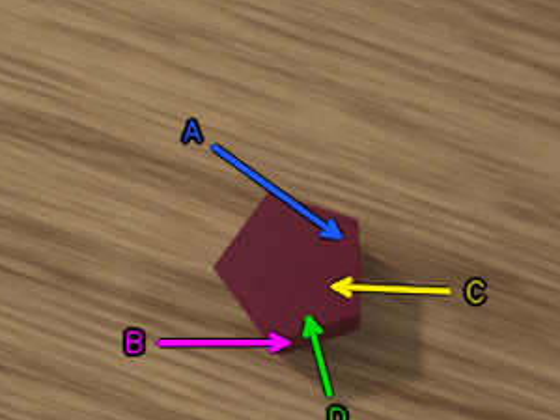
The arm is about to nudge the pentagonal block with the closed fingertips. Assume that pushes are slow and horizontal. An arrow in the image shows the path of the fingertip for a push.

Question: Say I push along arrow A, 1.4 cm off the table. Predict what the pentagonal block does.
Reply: It slides, and turns clockwise by about 50° (seen from above).

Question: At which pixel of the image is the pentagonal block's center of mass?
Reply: [297, 277]

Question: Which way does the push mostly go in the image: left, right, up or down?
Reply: right

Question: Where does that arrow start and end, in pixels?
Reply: From [214, 147] to [338, 236]
